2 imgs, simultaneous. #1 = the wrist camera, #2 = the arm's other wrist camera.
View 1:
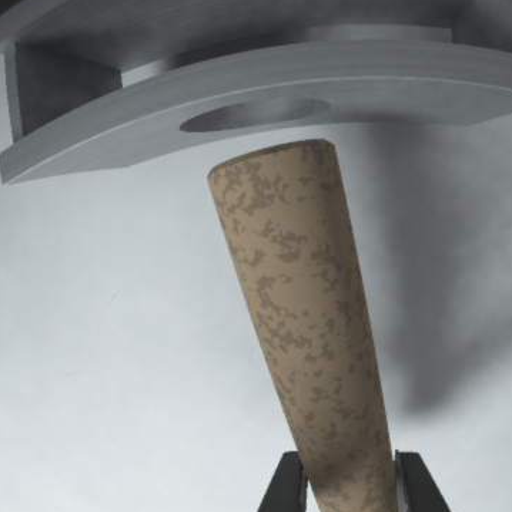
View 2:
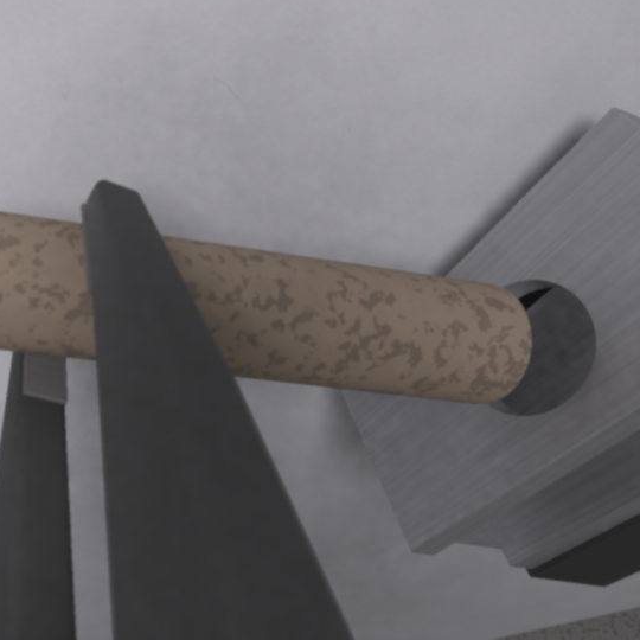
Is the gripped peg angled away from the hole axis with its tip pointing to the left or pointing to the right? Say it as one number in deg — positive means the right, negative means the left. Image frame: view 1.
-7
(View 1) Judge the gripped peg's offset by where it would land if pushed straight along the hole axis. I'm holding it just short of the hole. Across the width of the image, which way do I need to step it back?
To the left.
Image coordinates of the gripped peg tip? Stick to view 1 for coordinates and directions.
[268, 153]
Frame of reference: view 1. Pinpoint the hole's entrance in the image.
[255, 115]
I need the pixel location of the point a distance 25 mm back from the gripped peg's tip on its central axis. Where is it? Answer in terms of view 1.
[294, 252]
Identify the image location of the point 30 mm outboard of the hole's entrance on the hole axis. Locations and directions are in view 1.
[270, 237]
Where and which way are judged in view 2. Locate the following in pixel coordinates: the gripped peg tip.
[483, 343]
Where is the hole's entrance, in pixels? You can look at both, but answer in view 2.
[521, 346]
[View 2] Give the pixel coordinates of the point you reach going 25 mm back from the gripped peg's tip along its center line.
[387, 331]
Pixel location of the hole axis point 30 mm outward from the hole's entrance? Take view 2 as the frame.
[418, 321]
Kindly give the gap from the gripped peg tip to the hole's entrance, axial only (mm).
10
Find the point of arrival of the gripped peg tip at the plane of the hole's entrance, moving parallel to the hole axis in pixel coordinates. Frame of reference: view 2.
[515, 351]
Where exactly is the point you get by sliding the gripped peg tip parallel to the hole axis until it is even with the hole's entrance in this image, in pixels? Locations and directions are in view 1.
[264, 113]
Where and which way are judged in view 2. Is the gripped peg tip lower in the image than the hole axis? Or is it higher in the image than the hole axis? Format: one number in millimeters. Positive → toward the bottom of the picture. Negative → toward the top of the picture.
1
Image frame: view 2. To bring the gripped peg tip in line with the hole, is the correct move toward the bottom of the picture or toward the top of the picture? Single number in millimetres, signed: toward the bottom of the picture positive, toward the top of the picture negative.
-1
